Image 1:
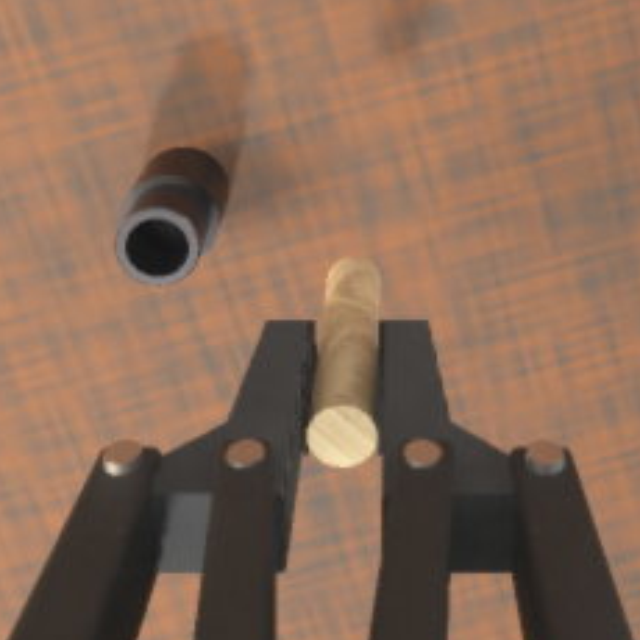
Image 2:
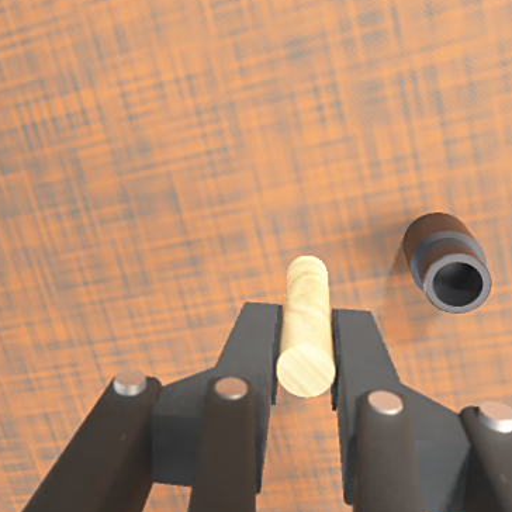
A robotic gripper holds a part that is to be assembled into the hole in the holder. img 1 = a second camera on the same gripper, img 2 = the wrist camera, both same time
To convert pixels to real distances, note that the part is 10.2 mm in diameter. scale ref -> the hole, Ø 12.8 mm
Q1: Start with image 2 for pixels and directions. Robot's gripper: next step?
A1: Swing the part's rear end 3 degrees left, pivoting on its leading end. Shift the part 37 mm right and 13 mm away from the camera. Then push it straight in.
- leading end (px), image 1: [353, 280]
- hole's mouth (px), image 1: [157, 247]
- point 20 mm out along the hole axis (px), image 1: [135, 294]
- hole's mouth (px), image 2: [457, 284]
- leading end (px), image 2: [307, 274]
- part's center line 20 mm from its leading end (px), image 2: [306, 307]
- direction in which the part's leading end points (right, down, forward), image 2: [0.12, -0.21, 0.97]
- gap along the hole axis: 10 mm
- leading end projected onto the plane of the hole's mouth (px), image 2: [309, 260]
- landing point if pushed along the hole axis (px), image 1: [353, 258]
